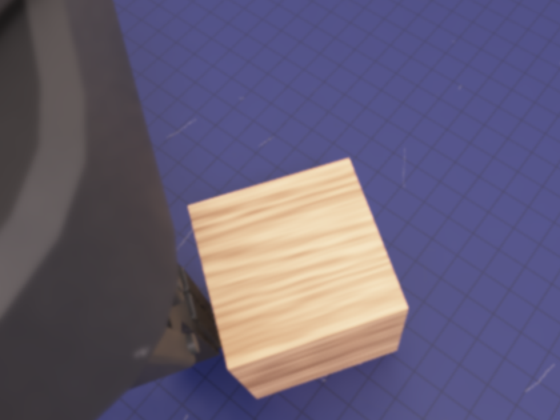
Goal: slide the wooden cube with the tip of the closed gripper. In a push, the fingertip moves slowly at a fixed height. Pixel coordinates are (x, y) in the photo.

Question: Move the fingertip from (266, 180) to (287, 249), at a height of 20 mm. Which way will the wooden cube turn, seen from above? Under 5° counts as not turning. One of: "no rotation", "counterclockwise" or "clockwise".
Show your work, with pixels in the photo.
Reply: In the photo, it goes mostly down.
The center of mass is at (300, 283). Projected to the push's height, it's at (301, 288).
The push's line passes through the center of mass.
Pushing down, through the center of mass, slides it with almost no turn.
Answer: no rotation
